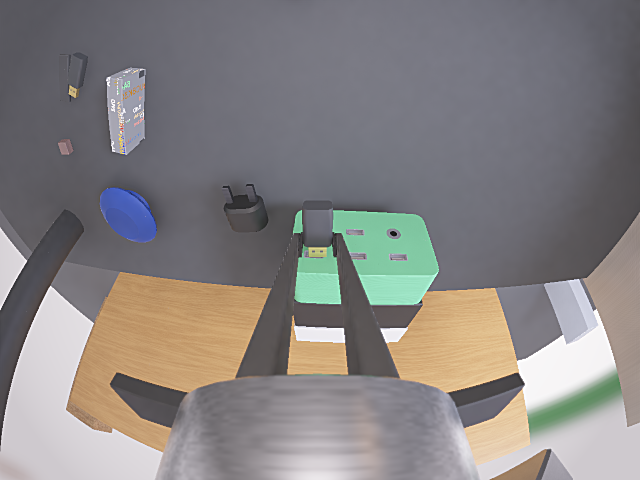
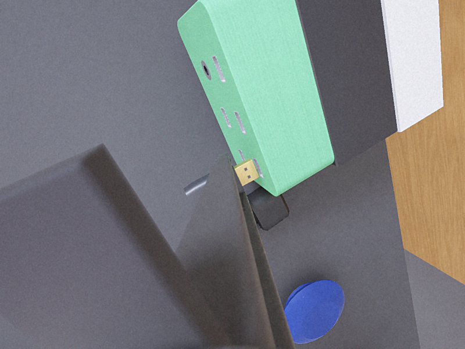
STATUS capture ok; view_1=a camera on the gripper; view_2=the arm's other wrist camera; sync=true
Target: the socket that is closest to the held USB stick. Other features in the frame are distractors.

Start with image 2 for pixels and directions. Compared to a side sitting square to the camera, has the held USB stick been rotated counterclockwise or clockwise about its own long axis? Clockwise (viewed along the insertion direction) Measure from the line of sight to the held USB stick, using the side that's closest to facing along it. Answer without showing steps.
Clockwise

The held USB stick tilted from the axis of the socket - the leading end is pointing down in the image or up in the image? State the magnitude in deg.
Down, 1°

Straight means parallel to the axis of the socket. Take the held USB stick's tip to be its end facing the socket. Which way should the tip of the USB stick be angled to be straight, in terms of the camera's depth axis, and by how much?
Away from the camera, 3°

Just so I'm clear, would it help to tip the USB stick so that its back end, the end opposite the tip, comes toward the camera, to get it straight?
Yes

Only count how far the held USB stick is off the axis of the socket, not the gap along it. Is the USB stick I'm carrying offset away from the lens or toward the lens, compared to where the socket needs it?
It's offset toward the lens.

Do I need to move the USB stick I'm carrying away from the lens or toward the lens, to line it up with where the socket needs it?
I need to move it away from the lens.

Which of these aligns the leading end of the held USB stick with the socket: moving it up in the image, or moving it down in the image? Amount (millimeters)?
Down, 1.4 mm

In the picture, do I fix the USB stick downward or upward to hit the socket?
Fix it downward in the picture.

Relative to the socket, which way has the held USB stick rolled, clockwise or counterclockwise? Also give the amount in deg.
Counterclockwise, 3°

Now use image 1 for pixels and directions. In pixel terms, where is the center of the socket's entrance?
(313, 254)

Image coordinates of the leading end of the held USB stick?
(317, 254)

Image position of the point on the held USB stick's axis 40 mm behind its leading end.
(317, 208)

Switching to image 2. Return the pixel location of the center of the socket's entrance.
(258, 168)

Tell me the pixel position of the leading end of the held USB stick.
(254, 167)

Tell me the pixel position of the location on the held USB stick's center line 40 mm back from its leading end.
(194, 200)

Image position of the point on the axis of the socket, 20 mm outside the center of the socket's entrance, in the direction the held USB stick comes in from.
(229, 184)

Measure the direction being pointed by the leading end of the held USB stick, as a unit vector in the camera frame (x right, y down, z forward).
[0.87, -0.47, 0.13]

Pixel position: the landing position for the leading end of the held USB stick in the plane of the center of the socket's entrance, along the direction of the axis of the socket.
(258, 165)

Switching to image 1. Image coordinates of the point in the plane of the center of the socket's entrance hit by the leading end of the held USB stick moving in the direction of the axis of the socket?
(317, 257)
